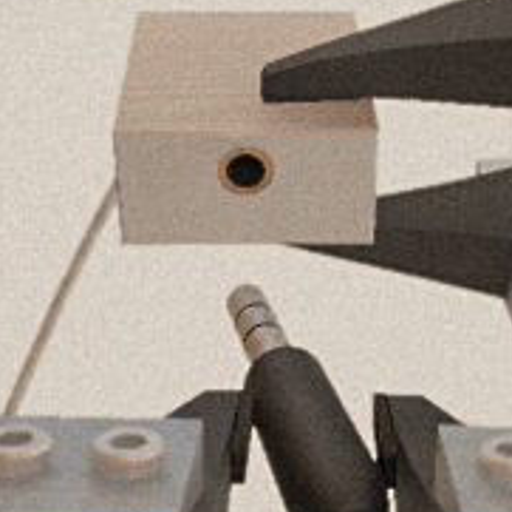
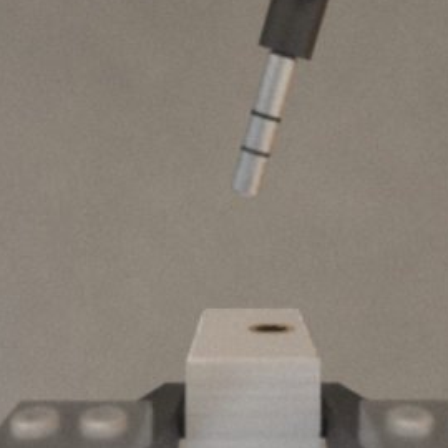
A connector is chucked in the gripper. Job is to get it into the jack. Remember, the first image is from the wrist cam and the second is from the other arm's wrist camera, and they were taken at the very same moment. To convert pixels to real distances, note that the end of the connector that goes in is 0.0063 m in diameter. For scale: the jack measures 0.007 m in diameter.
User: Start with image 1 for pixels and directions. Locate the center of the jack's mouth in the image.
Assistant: (245,171)

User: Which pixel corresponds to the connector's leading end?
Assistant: (245,300)

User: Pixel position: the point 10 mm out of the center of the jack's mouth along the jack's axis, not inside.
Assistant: (245,201)

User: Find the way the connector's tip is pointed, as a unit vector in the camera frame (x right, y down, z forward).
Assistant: [-0.23, -0.24, 0.94]

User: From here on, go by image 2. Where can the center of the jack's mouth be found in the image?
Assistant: (271,328)

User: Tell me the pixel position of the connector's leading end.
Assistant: (243,194)

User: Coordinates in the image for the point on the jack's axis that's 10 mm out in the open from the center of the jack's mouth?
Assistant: (272,282)

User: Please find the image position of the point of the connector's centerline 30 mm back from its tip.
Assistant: (284,52)

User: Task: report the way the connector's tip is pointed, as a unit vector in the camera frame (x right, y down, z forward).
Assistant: [-0.28, 0.94, 0.22]

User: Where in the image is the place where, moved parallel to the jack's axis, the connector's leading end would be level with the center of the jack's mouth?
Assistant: (242,328)

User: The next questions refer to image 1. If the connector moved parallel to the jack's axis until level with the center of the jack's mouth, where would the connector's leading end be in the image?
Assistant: (245,201)

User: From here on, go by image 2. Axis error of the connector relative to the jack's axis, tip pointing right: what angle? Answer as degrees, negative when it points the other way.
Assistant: -15.8

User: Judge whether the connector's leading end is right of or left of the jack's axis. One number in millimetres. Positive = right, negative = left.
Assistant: -6.2

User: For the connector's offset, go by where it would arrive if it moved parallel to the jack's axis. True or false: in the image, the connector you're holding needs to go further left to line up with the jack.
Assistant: False

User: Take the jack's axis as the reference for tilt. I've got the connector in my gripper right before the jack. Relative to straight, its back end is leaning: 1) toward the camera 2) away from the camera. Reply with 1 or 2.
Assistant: 1

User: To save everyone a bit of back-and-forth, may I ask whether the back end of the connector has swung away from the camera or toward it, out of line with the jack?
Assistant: Toward

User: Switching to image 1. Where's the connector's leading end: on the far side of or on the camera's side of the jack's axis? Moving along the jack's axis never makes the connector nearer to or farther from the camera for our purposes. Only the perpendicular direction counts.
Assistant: far side
